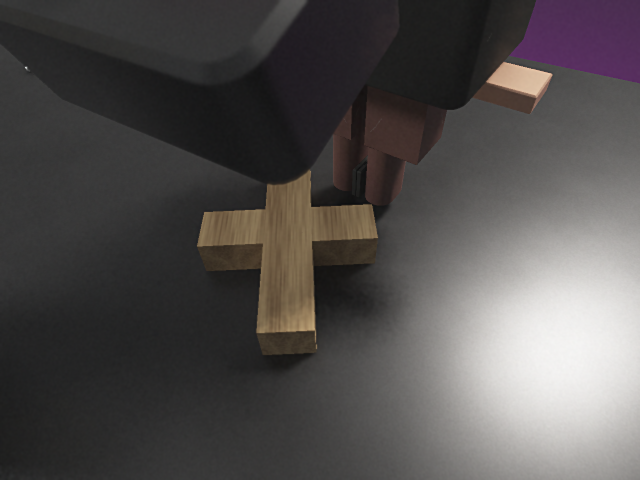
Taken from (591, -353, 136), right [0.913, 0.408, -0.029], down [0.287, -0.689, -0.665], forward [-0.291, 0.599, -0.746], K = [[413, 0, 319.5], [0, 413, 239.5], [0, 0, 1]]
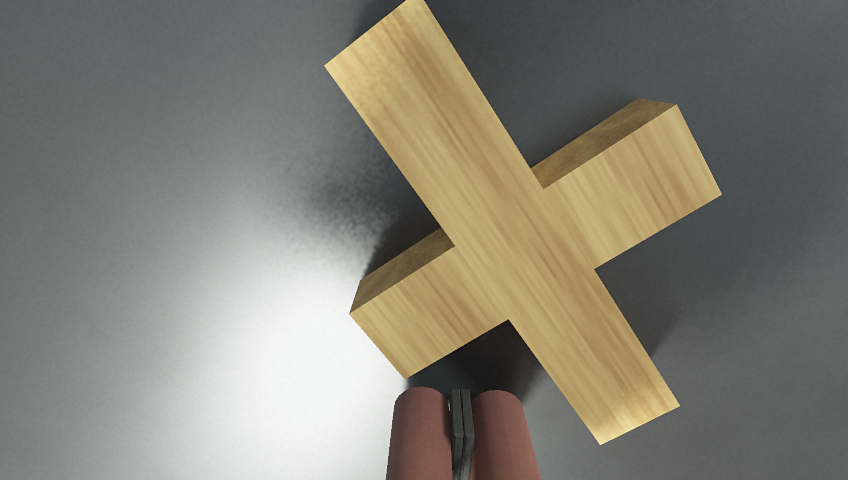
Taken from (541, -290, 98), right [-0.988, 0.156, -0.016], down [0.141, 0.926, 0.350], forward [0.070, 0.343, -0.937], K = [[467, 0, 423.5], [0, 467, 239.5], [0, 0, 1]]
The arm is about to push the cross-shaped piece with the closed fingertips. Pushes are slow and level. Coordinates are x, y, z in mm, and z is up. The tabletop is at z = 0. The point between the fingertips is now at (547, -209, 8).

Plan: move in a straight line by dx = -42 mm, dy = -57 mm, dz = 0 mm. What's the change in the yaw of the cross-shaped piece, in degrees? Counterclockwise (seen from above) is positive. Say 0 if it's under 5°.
34
